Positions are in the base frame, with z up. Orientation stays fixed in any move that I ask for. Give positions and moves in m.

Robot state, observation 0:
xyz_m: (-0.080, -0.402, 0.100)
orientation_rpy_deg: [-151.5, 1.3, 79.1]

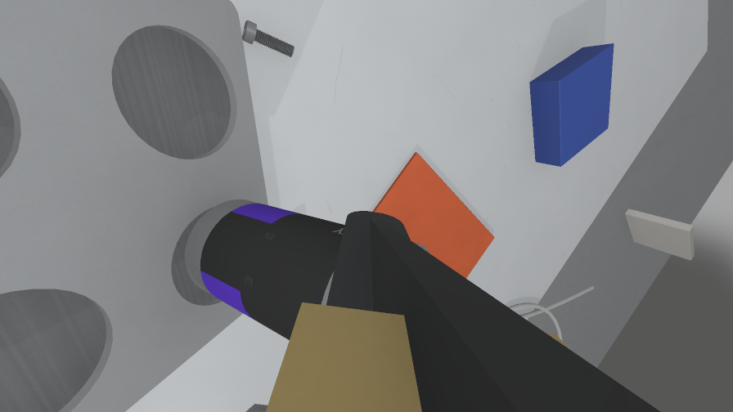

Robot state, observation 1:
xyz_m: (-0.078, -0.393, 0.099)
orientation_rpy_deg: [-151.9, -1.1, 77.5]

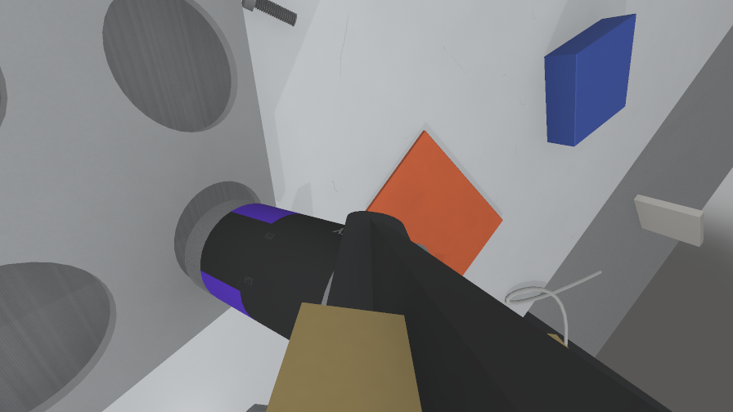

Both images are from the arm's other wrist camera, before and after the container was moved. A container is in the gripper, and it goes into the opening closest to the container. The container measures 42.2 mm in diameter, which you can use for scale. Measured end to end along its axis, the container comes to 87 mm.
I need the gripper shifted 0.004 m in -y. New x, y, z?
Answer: (-0.078, -0.397, 0.099)
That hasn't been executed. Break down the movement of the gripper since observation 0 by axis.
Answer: (0.002, 0.009, -0.001)
